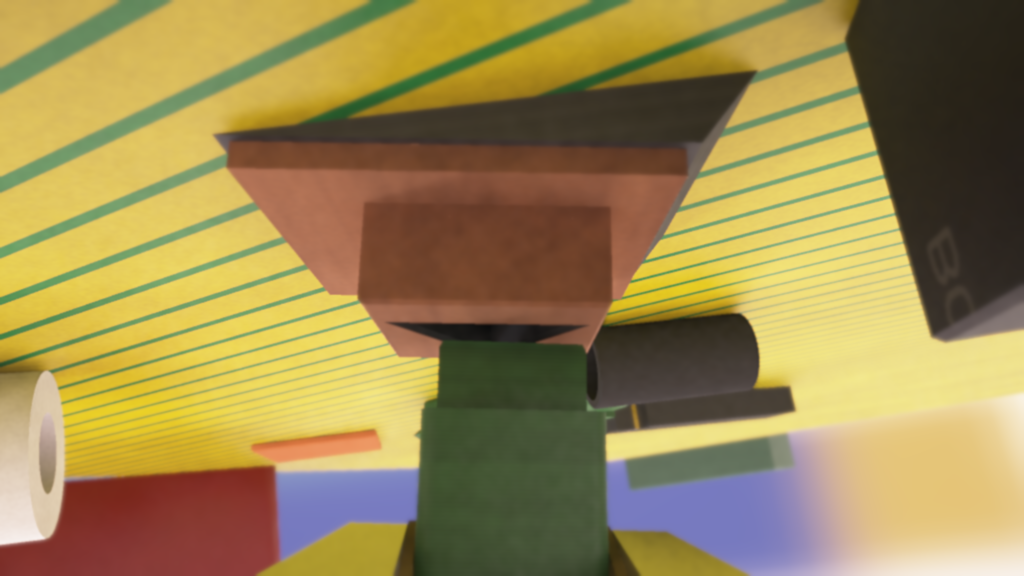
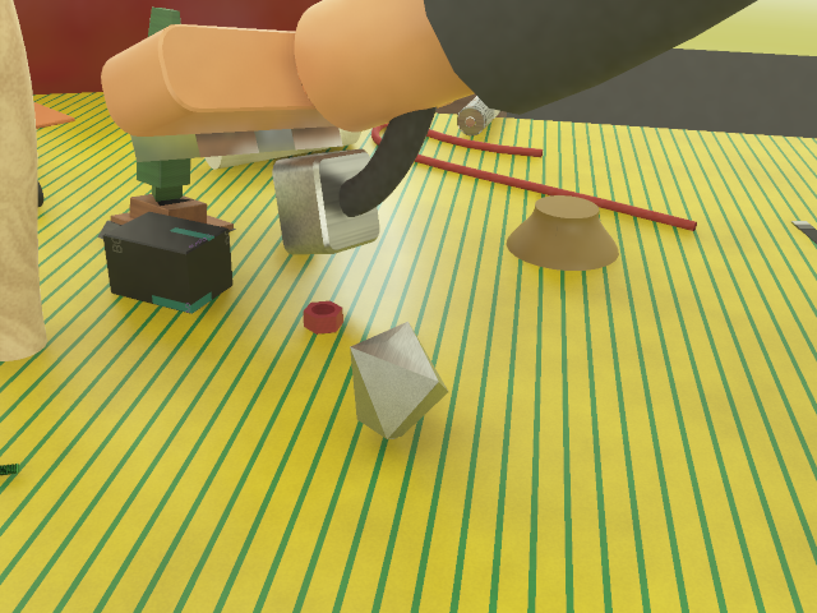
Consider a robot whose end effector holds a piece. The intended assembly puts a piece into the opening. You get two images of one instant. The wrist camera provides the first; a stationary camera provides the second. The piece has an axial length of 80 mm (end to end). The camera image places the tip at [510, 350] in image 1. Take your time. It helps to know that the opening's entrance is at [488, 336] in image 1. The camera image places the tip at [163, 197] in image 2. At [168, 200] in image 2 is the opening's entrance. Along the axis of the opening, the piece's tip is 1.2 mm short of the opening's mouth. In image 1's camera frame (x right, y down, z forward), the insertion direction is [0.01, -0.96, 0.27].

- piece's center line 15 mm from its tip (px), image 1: [508, 499]
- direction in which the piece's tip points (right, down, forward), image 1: [0.01, -0.96, 0.27]
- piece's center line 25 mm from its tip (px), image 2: [163, 141]
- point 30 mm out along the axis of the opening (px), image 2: [170, 133]
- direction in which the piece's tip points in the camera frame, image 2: [-0.11, 0.93, 0.34]
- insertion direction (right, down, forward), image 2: [-0.11, 0.93, 0.35]
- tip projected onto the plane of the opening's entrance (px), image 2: [163, 200]
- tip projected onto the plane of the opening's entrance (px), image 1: [510, 338]

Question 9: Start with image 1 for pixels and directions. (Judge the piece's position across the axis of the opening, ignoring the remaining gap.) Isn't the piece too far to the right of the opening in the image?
Yes

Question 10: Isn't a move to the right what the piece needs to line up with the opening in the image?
No

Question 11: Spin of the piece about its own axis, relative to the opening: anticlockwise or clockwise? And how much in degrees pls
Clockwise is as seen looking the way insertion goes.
clockwise, 3 degrees

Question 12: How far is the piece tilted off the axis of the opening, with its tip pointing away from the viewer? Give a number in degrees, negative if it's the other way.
0

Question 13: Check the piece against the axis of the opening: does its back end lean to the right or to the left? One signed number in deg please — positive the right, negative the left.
0
